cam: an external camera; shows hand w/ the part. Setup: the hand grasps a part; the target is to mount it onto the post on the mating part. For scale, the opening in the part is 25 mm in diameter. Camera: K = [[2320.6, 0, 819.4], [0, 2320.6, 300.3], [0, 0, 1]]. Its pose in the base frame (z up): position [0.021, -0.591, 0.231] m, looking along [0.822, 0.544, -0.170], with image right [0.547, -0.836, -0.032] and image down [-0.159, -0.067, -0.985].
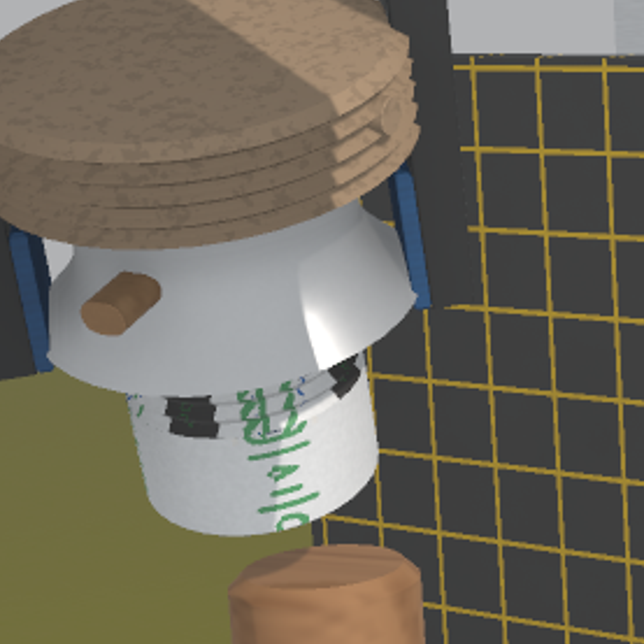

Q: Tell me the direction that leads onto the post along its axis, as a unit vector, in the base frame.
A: [0.00, 0.00, -1.00]

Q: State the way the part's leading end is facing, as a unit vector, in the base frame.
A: [0.30, 0.20, -0.93]

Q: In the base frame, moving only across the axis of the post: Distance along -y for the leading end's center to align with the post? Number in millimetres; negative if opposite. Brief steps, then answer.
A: Move right ≈ 6.6 mm, along [0.73, -0.68, 0.00]
Move farther from the camera ≈ 2.3 mm, along [0.68, 0.73, 0.00]
y: 6.6 × -0.68 + 2.3 × 0.73 = -2.8 mm
So: 2.8

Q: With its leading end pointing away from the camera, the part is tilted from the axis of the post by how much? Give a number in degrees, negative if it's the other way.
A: 21

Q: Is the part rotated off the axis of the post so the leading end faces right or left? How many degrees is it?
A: right, 5°

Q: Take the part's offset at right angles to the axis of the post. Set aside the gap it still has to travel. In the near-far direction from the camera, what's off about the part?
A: It's too near the camera.

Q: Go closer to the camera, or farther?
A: Farther.
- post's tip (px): (323, 566)
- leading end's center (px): (263, 468)
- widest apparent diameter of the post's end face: 162 px
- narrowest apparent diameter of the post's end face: 42 px
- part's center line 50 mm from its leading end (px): (198, 115)
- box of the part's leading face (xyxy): [147, 406, 378, 537]
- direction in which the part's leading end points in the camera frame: [0.03, 0.86, 0.51]
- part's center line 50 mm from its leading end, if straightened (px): (234, 74)
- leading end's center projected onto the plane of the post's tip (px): (271, 575)
